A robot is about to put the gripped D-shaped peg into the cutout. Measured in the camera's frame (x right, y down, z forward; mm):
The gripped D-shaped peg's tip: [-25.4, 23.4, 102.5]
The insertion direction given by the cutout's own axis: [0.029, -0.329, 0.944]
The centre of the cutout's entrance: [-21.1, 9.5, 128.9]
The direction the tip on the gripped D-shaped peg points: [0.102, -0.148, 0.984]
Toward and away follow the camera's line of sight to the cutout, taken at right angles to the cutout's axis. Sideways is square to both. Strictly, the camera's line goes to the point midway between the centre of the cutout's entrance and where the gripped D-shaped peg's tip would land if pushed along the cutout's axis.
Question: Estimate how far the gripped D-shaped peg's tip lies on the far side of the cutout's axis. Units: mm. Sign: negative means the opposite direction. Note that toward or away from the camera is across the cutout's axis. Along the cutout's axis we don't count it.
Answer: 6

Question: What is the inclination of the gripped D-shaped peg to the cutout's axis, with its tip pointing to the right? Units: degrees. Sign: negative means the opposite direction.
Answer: 8

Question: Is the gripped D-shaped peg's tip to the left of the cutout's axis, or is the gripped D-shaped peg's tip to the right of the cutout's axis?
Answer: left

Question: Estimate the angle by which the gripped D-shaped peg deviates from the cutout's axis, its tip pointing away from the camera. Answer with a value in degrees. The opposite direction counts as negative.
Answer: 8
